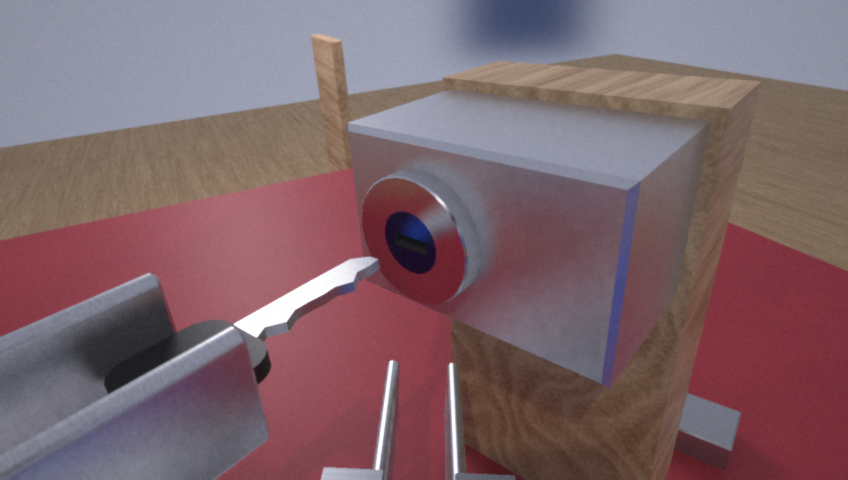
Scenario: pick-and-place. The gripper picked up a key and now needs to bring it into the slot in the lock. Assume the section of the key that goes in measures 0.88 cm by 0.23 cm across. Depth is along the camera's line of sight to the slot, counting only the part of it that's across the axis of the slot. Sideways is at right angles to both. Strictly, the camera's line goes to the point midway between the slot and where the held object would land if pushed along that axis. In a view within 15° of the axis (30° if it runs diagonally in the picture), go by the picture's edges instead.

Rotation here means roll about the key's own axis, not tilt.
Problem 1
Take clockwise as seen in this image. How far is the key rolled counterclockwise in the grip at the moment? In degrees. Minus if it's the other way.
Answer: 4.1
